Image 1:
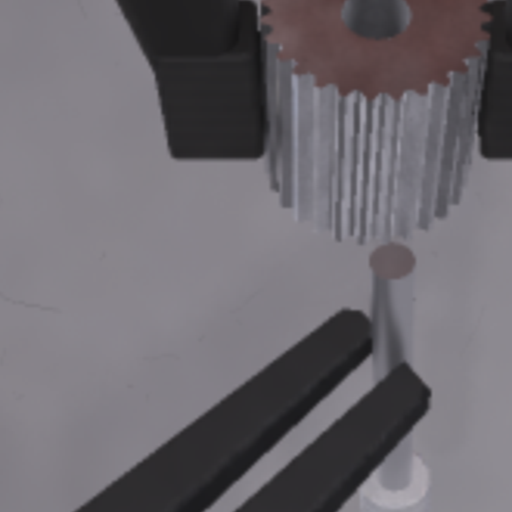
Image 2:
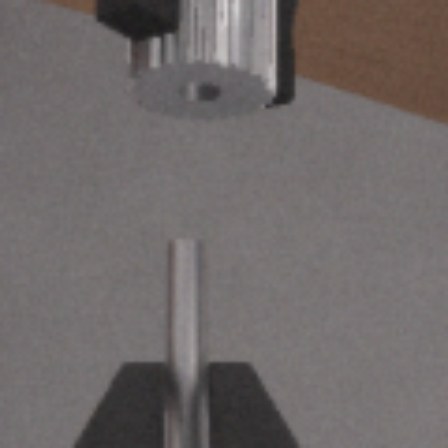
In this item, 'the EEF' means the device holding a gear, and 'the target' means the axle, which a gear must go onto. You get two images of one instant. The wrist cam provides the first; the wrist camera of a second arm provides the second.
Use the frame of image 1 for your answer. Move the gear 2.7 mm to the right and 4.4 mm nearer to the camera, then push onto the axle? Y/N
No. That move goes the wrong way. Swing the gear's tail end 4° to the left, pivoting on its leading end. Shift the gear 2.7 mm to the right and 4.4 mm further from the camera. Then slide it straight on.
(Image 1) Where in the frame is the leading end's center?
(367, 164)
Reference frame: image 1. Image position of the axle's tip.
(392, 261)
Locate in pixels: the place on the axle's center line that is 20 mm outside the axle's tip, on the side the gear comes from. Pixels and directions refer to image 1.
(390, 149)
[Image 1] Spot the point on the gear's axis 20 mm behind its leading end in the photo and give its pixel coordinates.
(375, 21)
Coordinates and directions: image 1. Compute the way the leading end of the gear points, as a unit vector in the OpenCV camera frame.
[-0.04, 0.45, 0.89]
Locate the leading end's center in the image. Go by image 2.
(200, 92)
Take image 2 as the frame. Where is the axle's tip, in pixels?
(186, 243)
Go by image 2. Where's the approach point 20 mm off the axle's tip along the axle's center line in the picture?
(186, 118)
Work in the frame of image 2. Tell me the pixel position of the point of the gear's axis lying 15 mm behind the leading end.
(203, 5)
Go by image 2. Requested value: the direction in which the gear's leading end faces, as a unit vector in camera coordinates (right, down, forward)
[-0.04, 0.97, -0.23]
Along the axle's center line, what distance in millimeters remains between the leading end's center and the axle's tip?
22.5 mm
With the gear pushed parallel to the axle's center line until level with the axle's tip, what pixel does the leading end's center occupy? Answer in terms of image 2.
(200, 236)
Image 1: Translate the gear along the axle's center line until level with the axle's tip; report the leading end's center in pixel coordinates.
(371, 289)
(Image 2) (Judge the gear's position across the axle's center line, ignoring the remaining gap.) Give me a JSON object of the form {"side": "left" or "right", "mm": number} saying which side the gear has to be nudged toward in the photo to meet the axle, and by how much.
{"side": "left", "mm": 2.1}
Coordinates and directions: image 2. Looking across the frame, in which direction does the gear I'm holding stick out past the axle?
To the right.
